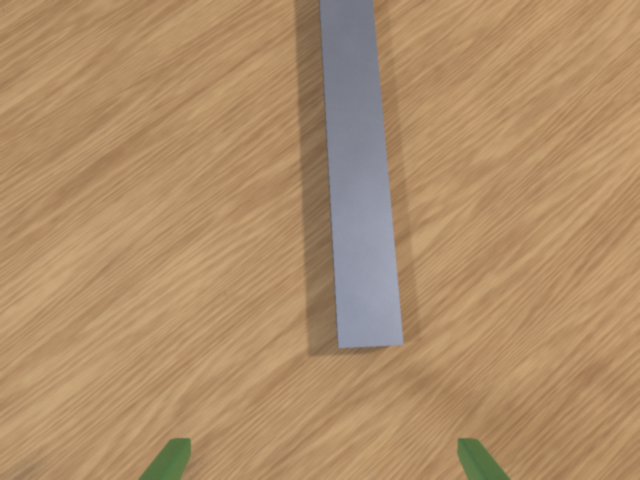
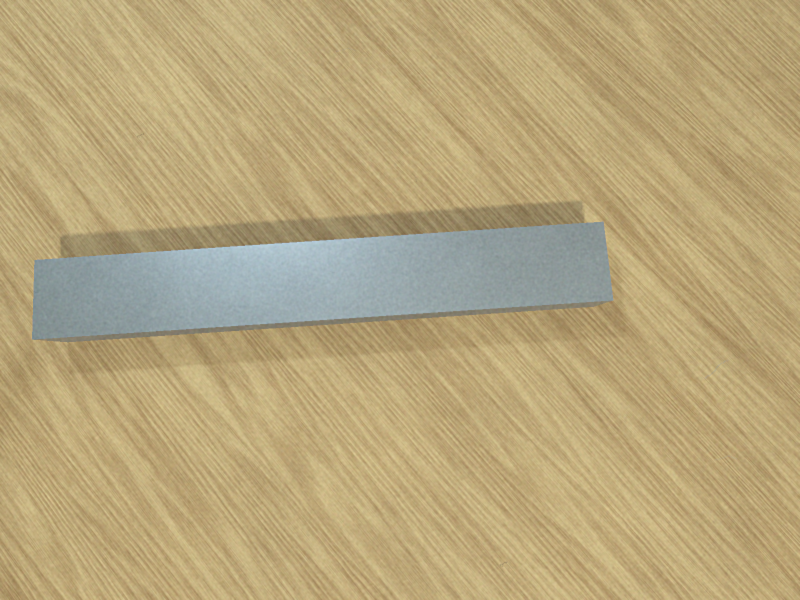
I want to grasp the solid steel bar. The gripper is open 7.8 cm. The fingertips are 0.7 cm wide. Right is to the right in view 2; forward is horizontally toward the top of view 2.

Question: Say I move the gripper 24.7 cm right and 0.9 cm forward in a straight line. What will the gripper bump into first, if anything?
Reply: Nothing
